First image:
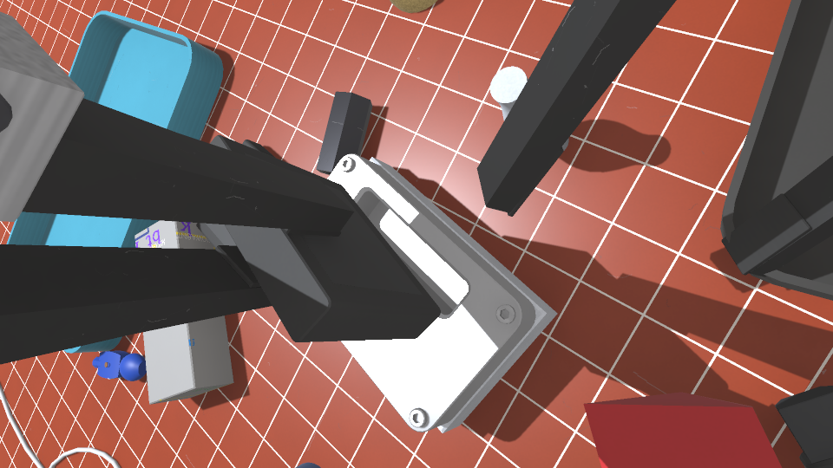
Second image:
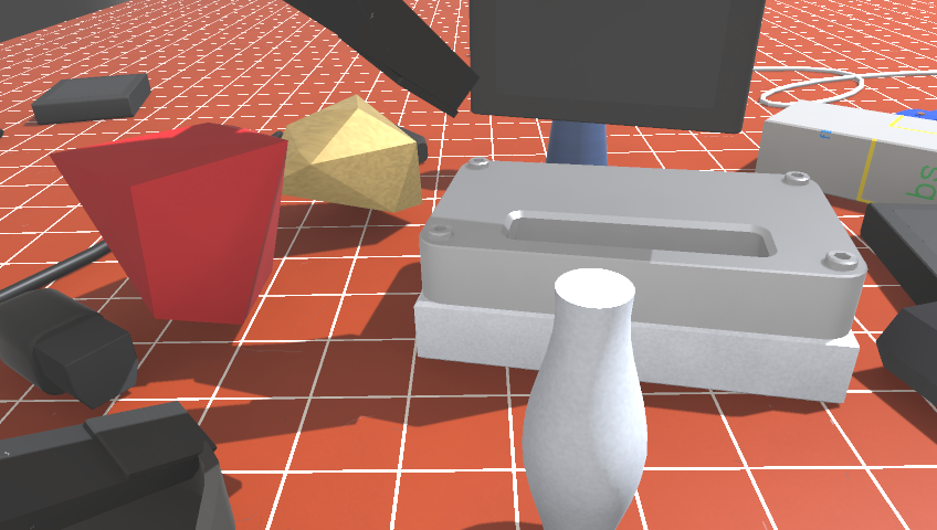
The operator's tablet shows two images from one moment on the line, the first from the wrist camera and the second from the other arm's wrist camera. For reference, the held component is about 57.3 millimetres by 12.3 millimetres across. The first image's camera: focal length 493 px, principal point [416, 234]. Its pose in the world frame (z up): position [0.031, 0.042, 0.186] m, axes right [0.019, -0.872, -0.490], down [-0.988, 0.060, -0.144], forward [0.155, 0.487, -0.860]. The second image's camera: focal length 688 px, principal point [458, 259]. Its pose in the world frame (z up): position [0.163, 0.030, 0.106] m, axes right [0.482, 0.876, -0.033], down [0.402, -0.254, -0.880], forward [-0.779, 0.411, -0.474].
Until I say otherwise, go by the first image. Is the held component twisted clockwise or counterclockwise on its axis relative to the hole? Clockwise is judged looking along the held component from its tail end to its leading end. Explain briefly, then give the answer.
Across its leading end, its midline runs from [362, 269] to [387, 241]
Matched to the hole, that would run from [363, 271] to [386, 240]
So it's rolled about 6° clockwise
Answer: clockwise

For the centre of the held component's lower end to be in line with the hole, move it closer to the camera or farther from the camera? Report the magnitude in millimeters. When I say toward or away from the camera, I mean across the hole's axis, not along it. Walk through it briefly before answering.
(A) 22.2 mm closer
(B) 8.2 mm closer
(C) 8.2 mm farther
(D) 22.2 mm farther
The first image: leading end at [374, 255], hole at [402, 248]
The second image: leading end at [601, 115], hole at [633, 231]
Let g be the gap along the axis, d the offset away from the first image's camera, and s the offset downward in the first image
s ≈ 4.3 mm
In the first image it looks 7.8 mm out along the axis: 0.53 g + 0.85 d - 0.02 s = 7.8
In the second image it looks 24.9 mm out along the axis: 0.9 g + 0.23 d + 0.37 s = 24.9
Solving: g = 28.0 mm, d = -8.2 mm
Answer: C

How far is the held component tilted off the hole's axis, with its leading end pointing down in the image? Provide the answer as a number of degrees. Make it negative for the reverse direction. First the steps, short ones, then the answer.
Leading end at [374, 255]
30 mm back along its center line: [309, 240]
If it were straight, that would be at [308, 243]
The difference has a component of 2.8 px up in the image
At about 3.91 px/mm, that's 2.8 / 3.91 = 0.7 mm
Its tail end leans asin(0.7 / 30) = 1° that way, so its leading end points down in the image
Answer: 1

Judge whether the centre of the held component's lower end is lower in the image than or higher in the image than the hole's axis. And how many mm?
lower, 4.3 mm

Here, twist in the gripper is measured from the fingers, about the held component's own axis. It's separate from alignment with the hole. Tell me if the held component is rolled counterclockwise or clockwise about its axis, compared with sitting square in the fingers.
clockwise

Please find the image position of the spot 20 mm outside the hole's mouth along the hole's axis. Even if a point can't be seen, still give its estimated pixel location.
[371, 241]

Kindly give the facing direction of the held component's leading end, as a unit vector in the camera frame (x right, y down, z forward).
[0.49, 0.17, 0.86]

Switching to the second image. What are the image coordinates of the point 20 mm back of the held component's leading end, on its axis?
[609, 20]

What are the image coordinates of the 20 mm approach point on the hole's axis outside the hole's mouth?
[641, 151]

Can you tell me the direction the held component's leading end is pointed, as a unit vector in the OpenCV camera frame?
[0.03, 0.87, 0.49]

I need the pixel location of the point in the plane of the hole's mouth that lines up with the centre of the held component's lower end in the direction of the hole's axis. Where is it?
[594, 229]

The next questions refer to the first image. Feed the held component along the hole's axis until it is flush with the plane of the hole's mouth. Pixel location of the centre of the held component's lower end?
[418, 264]
